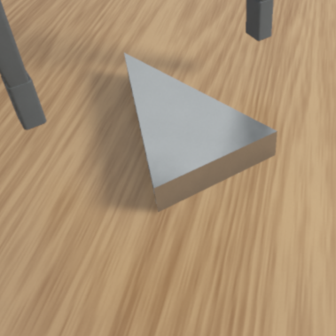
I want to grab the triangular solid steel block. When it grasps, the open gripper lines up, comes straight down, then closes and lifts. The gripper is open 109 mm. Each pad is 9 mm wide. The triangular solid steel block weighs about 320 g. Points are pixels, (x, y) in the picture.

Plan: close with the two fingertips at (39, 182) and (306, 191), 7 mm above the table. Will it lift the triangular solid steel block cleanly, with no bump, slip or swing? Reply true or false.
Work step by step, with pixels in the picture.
Way in: clear.
The fingers overlap it by 8 mm from their tips.
They meet a corner or a slope.
That's too steep for friction to hold.
Answer: false
